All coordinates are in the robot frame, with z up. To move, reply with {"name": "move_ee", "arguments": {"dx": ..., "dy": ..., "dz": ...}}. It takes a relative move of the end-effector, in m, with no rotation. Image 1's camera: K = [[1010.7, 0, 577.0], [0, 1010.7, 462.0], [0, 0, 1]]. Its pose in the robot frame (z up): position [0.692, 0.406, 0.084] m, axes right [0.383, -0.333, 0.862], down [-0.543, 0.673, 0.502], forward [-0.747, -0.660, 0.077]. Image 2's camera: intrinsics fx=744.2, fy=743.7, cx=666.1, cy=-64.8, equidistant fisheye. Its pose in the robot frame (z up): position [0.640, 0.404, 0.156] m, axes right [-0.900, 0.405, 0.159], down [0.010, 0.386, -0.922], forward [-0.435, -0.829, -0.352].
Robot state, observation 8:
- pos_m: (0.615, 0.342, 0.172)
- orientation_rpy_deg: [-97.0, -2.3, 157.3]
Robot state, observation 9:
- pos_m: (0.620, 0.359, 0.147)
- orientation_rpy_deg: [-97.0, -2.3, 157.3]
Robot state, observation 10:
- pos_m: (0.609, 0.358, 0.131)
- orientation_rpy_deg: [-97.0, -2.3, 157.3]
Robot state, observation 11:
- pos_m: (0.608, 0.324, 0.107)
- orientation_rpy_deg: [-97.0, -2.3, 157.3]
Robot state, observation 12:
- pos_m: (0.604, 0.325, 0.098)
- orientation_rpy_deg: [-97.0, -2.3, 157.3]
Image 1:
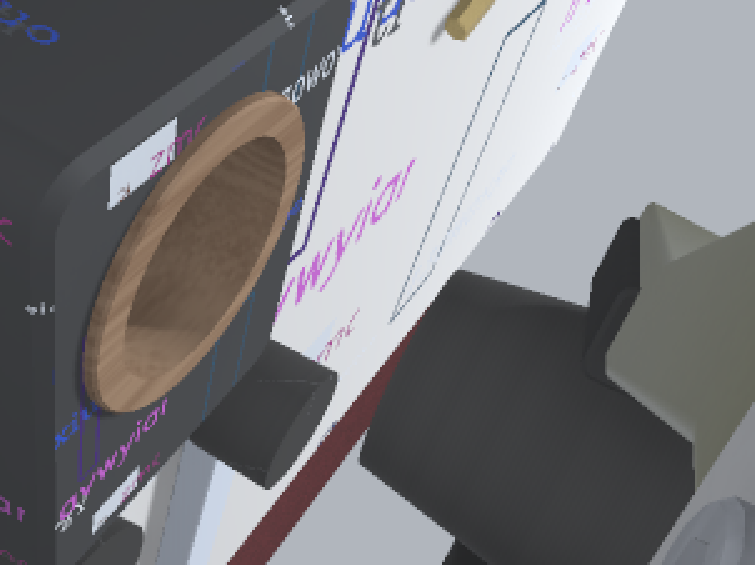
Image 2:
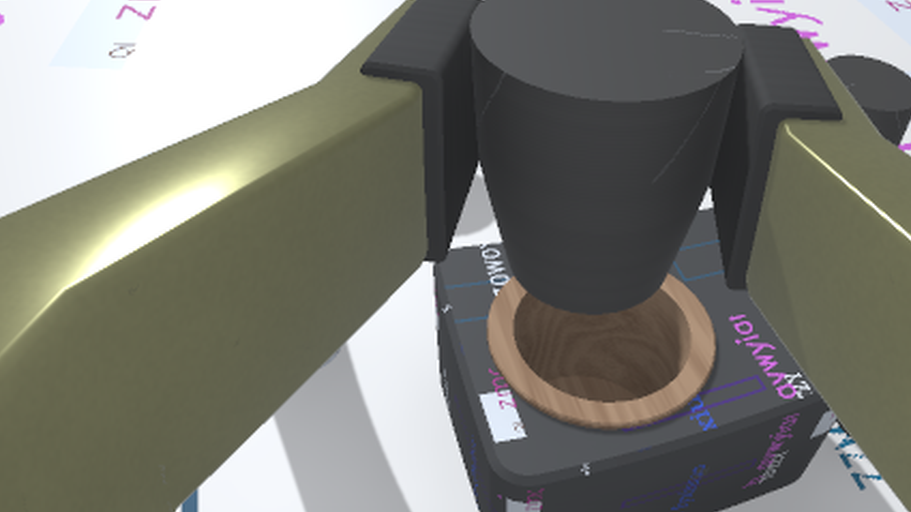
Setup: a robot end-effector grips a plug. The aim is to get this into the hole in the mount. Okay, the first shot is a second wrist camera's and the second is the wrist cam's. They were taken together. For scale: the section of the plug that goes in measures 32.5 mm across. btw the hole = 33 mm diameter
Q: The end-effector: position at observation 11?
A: (0.608, 0.324, 0.107)
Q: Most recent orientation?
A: [-97.0, -2.3, 157.3]
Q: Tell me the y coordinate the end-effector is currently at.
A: 0.325 m
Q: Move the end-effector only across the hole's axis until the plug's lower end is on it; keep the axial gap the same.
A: {"name": "move_ee", "arguments": {"dx": -0.007, "dy": -0.005, "dz": 0.000}}
